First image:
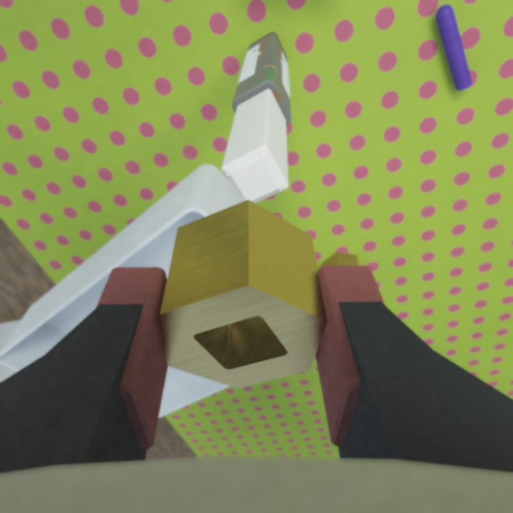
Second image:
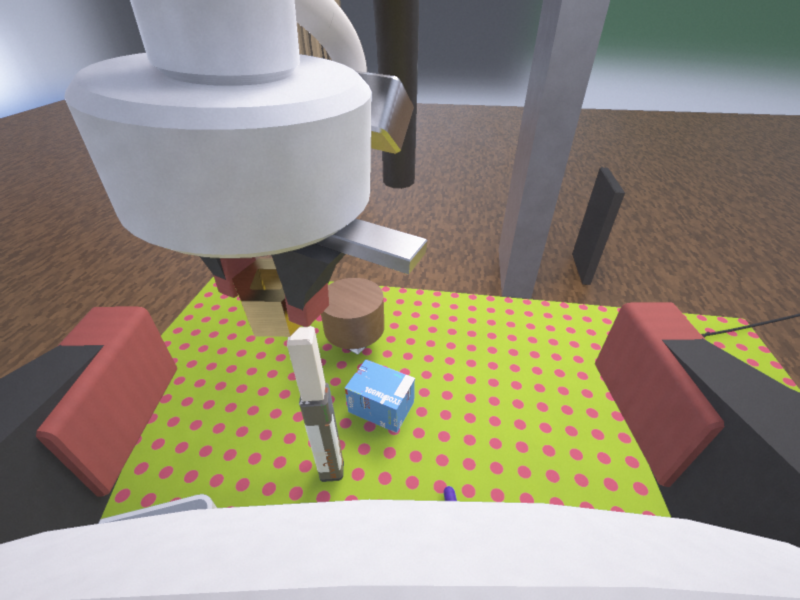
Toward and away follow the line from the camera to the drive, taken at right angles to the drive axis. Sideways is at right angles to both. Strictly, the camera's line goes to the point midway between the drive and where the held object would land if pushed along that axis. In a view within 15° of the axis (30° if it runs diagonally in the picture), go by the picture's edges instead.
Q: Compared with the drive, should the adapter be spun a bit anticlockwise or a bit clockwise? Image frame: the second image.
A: anticlockwise
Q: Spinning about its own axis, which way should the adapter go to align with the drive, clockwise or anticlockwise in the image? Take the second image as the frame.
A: It should go anticlockwise.
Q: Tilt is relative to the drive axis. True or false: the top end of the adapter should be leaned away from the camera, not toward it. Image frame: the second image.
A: True
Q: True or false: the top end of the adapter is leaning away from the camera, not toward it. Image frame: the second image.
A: False
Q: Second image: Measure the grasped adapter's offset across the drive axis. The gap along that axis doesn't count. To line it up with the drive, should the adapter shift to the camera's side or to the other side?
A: the other side
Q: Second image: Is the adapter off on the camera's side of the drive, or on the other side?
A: the camera's side
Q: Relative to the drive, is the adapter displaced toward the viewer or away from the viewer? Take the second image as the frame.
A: Toward the viewer
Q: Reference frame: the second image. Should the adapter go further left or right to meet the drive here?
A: right
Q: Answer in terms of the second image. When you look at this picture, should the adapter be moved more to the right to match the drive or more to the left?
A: right
